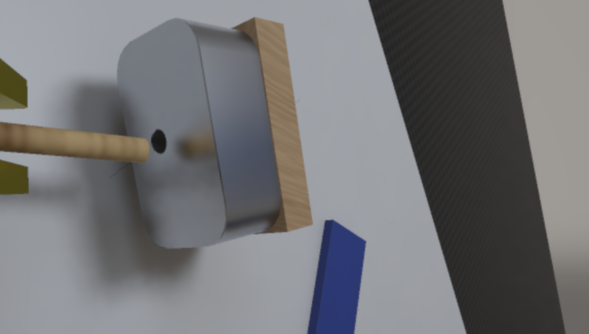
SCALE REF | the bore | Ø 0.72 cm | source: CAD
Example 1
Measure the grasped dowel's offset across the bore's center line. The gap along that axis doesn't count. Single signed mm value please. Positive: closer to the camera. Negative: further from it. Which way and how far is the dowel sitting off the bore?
3

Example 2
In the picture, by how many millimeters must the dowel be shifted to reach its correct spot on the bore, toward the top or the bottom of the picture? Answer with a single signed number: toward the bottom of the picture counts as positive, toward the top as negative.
-2 mm

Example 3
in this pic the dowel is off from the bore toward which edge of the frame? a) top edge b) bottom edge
b

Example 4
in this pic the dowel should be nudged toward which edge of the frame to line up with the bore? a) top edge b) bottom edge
a

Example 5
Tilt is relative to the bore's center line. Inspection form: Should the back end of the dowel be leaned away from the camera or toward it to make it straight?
The back end should be leaned 10° toward the camera.

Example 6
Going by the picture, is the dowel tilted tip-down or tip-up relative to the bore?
tip-down
